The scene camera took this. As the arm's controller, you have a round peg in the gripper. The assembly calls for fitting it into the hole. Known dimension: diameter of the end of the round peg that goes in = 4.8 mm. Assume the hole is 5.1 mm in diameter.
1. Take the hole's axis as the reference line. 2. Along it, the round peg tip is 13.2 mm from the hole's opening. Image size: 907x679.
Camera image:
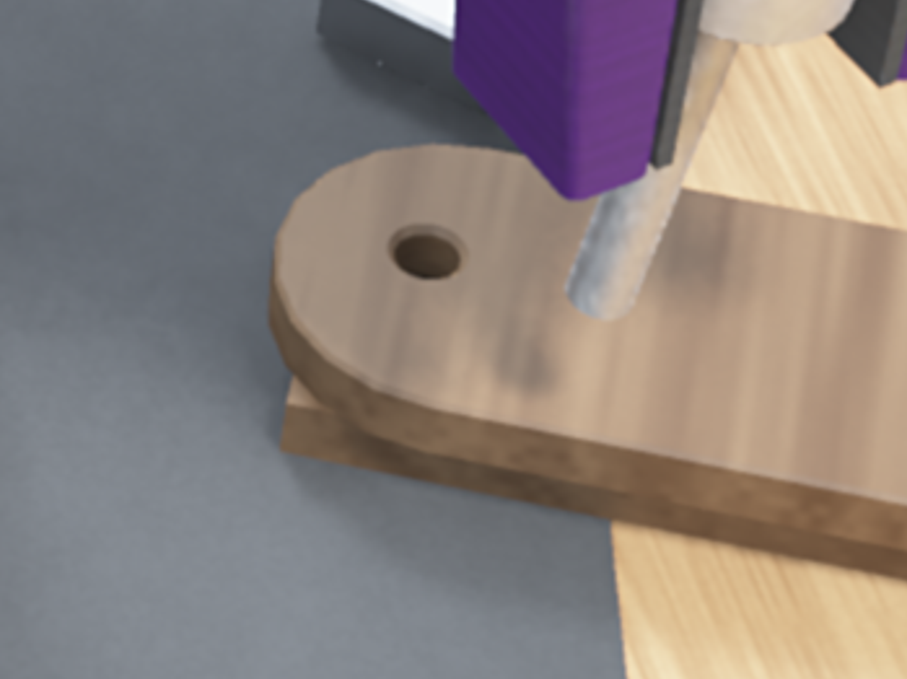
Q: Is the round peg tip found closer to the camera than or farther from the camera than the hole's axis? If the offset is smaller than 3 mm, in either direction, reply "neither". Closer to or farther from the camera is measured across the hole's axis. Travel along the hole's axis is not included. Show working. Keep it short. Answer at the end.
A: Lower end at (598, 294), hole at (428, 251)
Gap along the axis ≈ 13.2 mm
Pushed straight in, it lands at (569, 425)
Its miss has a component of 142.1 px closer to the camera
Scale that way ≈ 9.46 px/mm
Offset = 142.1 / 9.46 = 15.0 mm
Answer: Closer
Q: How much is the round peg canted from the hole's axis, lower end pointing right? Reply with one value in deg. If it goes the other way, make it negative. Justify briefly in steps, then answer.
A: Lower end at (598, 294)
20 mm back along its center line: (682, 85)
If it were straight, that would be at (647, 79)
The difference has a component of 36.3 px right
At about 15.35 px/mm, that's 36.3 / 15.35 = 2.4 mm
Its rear end leans asin(2.4 / 20) = 7° that way, so its lower end points left
Answer: -7
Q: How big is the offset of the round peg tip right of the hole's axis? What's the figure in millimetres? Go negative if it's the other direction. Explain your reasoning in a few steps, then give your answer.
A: Lower end at (598, 294), hole at (428, 251)
Gap along the axis ≈ 13.2 mm
Pushed straight in, it lands at (569, 425)
Its miss has a component of 172.8 px right
Scale that way ≈ 13.75 px/mm
Offset = 172.8 / 13.75 = 12.6 mm
Answer: 12.6
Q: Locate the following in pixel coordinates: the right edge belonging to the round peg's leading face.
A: (632, 304)
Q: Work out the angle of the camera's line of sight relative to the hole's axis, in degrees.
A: 47°
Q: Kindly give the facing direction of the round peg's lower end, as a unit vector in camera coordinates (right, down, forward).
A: [-0.16, 0.69, 0.70]
